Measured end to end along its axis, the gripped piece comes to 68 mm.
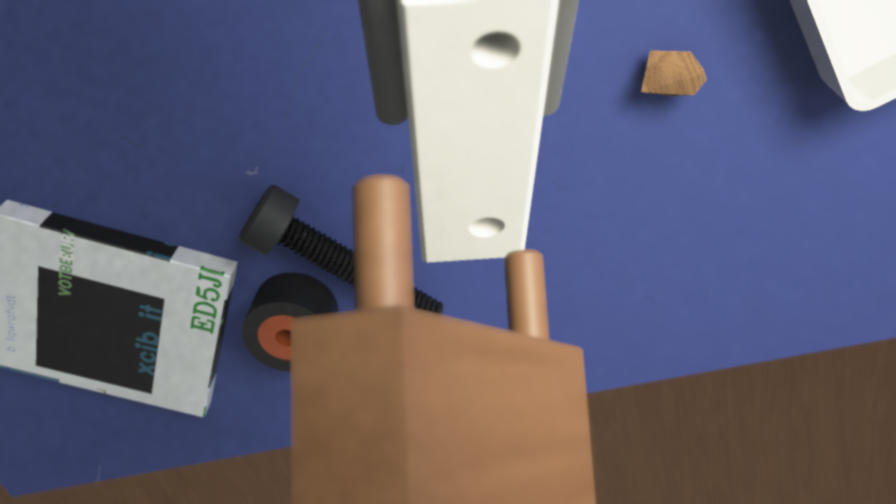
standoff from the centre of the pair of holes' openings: 16.1 mm
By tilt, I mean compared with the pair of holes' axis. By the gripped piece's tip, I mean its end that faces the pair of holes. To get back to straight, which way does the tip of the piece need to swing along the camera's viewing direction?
Away from the camera
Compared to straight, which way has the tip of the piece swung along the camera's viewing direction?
Toward the camera
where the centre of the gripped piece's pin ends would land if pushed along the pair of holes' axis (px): (455, 114)
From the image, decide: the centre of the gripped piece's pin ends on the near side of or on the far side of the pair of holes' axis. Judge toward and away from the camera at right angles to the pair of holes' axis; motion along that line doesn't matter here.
near side
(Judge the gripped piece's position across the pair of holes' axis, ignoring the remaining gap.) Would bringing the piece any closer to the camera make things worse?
Yes
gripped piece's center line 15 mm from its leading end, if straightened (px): (476, 344)
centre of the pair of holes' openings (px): (490, 152)
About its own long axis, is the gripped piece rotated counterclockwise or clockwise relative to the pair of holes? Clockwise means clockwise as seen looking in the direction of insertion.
counterclockwise
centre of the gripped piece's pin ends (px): (465, 223)
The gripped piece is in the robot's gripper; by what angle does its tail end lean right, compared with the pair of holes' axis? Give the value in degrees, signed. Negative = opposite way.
-2
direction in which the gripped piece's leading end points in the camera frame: [-0.05, -0.98, 0.21]
